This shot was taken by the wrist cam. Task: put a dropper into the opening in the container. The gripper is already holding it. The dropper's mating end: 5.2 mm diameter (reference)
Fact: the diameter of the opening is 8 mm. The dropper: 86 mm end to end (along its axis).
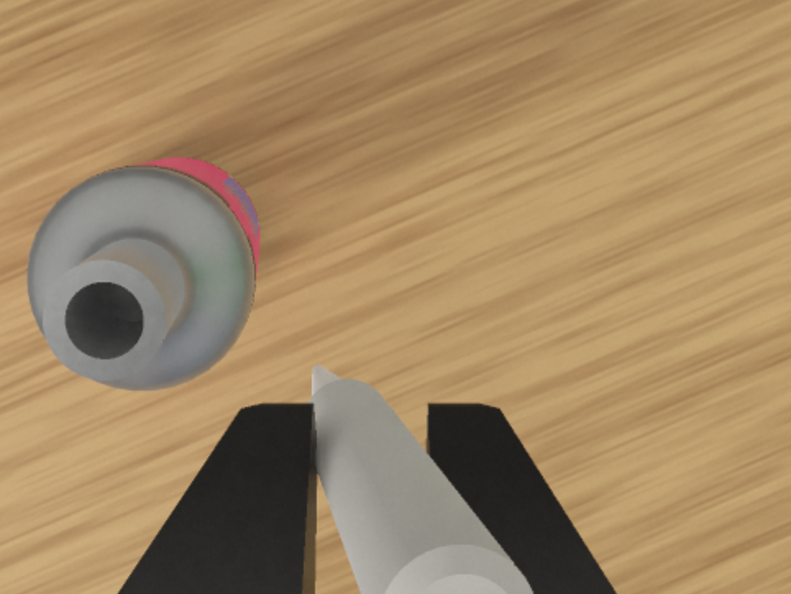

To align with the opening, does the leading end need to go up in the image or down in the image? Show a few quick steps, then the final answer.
Leading end at [317, 369], opening at [104, 320]
Gap along the axis ≈ 7.4 mm
Pushed straight in, it lands at [315, 358]
Its miss has a component of 40.5 px down in the image
Scale that way ≈ 9.59 px/mm
Offset = 40.5 / 9.59 = 4.2 mm
So: Up
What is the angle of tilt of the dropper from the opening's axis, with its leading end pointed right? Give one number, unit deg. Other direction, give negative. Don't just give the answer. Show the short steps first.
Leading end at [317, 369]
50 mm back along its center line: [370, 466]
If it were straight, that would be at [340, 489]
The difference has a component of 30.1 px right
At about 15.24 px/mm, that's 30.1 / 15.24 = 2.0 mm
Its rear end leans asin(2.0 / 50) = 2° that way, so its leading end points left
So: -2
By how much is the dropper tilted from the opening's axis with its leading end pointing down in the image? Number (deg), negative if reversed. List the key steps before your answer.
Leading end at [317, 369]
50 mm back along its center line: [370, 466]
If it were straight, that would be at [340, 489]
The difference has a component of 22.5 px up in the image
At about 14.91 px/mm, that's 22.5 / 14.91 = 1.5 mm
Its rear end leans asin(1.5 / 50) = 2° that way, so its leading end points down in the image
So: 2
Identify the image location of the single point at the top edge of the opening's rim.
[103, 281]
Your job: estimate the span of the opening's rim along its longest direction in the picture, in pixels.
79
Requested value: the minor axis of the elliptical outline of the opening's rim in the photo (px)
77
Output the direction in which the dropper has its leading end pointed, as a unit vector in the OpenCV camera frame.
[-0.12, -0.11, 0.99]
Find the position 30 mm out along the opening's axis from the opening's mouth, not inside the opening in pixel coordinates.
[63, 365]
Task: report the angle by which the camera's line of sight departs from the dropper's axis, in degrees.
8
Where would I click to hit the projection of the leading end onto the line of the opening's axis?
[95, 330]
